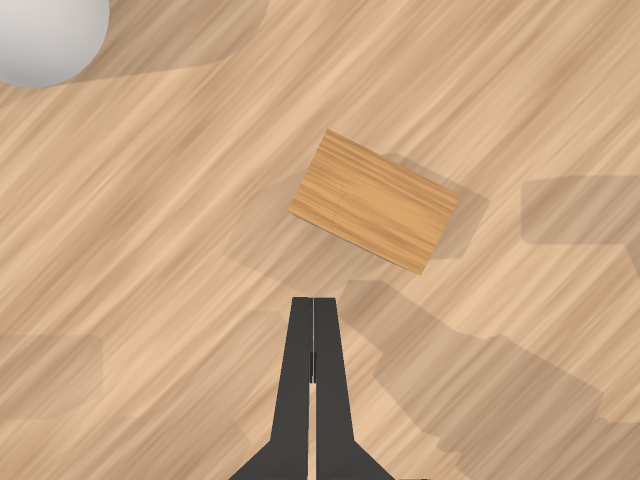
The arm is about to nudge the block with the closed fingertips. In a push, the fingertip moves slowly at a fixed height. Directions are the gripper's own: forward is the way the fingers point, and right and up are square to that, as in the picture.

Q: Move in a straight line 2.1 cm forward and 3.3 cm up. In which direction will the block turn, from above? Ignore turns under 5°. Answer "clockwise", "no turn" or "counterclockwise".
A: clockwise
